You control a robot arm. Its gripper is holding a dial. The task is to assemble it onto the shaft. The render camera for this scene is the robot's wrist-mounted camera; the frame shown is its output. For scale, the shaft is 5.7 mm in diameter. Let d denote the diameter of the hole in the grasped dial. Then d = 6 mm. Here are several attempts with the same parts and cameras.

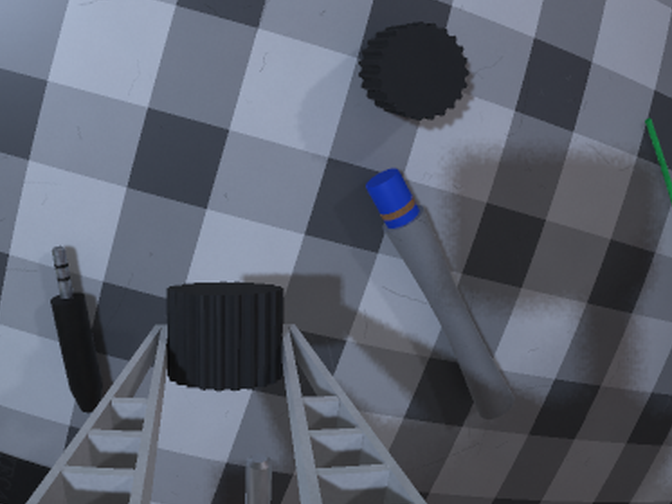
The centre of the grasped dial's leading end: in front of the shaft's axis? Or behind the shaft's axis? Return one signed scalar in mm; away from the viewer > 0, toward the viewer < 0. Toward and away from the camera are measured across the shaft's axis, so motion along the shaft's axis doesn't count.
-1.7
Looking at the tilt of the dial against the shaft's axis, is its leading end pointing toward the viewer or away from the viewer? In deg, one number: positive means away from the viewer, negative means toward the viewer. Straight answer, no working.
-14
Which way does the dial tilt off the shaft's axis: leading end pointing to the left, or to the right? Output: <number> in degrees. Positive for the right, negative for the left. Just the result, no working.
0
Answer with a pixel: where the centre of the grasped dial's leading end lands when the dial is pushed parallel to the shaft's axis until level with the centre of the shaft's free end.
(225, 462)
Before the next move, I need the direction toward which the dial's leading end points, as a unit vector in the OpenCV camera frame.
[0.00, 1.00, -0.09]

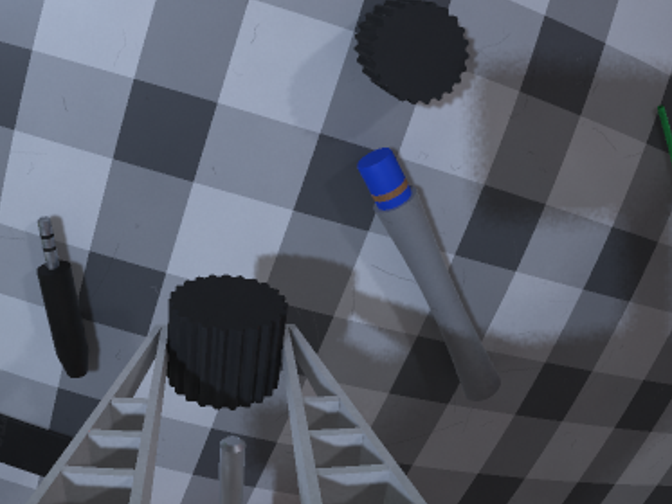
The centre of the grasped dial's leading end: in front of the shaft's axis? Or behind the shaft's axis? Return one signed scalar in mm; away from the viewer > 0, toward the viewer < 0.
-0.3
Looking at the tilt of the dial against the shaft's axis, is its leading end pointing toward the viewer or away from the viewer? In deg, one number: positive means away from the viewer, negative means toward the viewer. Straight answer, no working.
0
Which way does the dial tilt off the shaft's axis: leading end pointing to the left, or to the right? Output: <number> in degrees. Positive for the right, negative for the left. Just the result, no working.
-3
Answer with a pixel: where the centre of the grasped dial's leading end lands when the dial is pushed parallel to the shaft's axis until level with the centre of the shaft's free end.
(221, 441)
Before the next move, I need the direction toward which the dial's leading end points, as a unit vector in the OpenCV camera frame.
[-0.05, 0.96, 0.27]

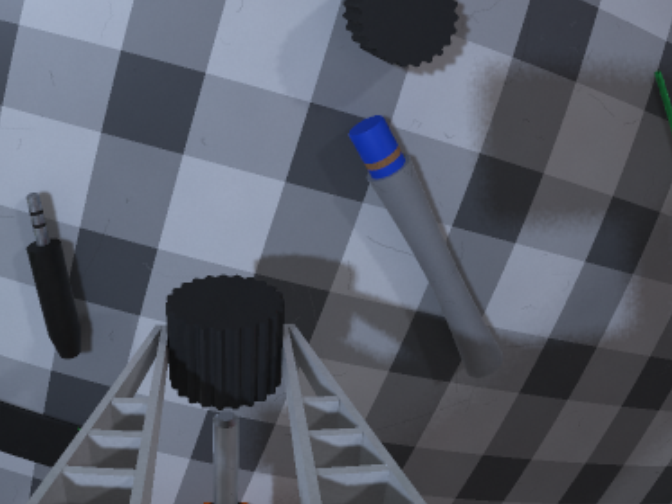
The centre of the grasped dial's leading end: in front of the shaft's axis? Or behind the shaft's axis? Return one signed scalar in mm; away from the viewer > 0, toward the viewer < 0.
0.0
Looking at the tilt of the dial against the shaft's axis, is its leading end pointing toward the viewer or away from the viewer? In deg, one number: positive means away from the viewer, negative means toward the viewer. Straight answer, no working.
0
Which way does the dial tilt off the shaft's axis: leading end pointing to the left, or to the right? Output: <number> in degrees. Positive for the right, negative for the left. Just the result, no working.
0
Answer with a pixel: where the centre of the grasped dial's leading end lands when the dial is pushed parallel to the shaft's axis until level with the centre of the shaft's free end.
(225, 415)
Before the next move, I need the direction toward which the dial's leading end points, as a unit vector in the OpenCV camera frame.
[0.01, 0.96, 0.27]

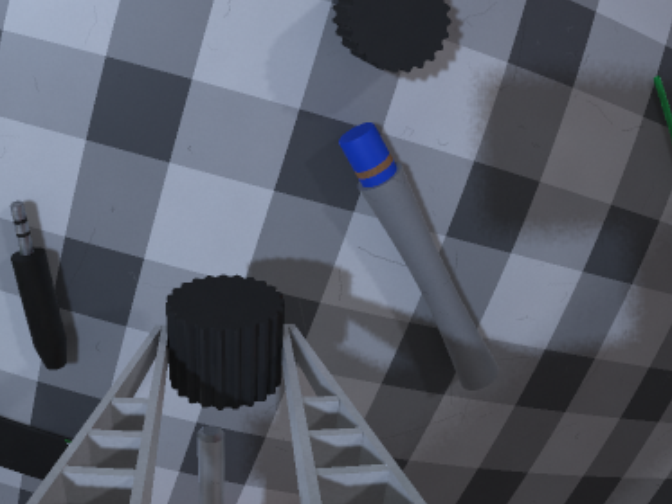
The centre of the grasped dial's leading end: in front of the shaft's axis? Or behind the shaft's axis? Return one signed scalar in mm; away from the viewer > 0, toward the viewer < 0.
4.3
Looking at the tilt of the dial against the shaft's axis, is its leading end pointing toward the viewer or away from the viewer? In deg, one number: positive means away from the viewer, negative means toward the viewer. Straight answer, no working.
1
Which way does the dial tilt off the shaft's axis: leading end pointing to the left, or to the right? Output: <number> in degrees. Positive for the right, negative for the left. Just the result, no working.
0
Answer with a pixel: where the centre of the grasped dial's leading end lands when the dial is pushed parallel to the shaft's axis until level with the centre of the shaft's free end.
(225, 417)
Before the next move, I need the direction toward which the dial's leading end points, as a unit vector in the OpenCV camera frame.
[0.01, 0.96, 0.27]

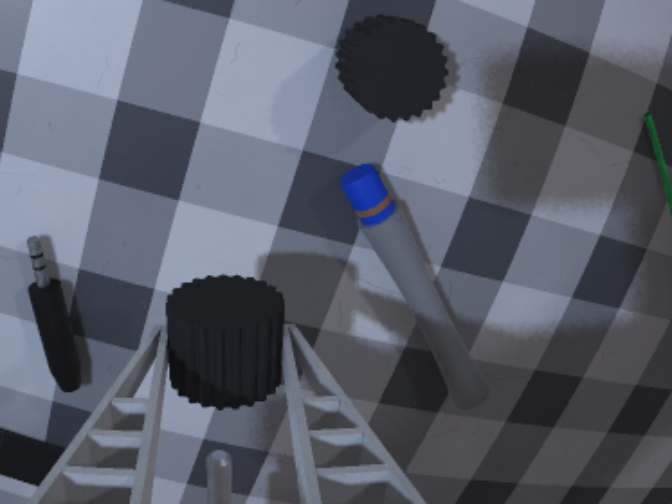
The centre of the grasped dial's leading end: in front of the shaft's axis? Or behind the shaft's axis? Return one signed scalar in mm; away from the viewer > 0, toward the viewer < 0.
-0.9
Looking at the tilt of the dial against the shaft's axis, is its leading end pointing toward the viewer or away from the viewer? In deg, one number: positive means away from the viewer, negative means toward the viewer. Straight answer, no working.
0
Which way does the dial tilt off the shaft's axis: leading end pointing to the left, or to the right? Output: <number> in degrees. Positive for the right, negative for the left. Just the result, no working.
0
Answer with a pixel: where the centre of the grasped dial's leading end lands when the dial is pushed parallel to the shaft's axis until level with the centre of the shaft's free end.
(225, 457)
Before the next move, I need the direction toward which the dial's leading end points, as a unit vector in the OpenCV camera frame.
[0.01, 0.96, 0.27]

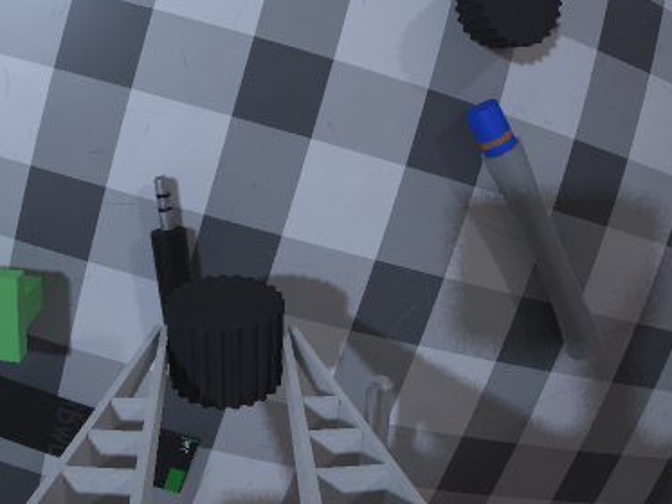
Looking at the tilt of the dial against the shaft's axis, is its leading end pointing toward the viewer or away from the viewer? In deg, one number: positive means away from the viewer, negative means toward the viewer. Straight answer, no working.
8
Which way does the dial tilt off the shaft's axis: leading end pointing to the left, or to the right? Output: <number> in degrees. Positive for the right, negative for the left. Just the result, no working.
0
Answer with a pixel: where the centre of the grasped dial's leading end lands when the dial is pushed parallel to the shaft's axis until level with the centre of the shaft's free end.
(226, 383)
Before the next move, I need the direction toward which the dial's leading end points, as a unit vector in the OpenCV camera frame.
[0.02, 0.96, 0.27]

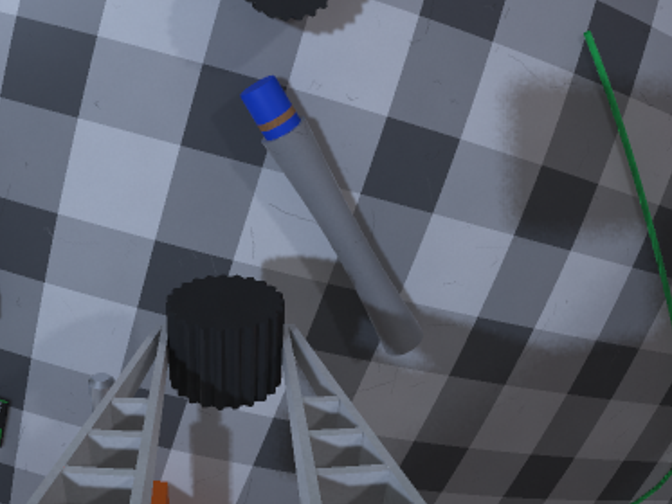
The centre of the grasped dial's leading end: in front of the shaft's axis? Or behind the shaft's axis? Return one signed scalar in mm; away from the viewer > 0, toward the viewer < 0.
-3.5
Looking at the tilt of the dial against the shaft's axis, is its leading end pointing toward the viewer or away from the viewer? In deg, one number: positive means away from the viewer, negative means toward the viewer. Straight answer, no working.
0
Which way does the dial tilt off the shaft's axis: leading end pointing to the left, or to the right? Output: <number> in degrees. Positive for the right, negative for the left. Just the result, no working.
0
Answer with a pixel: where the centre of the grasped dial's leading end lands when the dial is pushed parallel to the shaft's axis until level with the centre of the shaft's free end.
(225, 380)
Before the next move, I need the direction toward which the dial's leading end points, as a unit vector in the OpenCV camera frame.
[0.01, 0.96, 0.27]
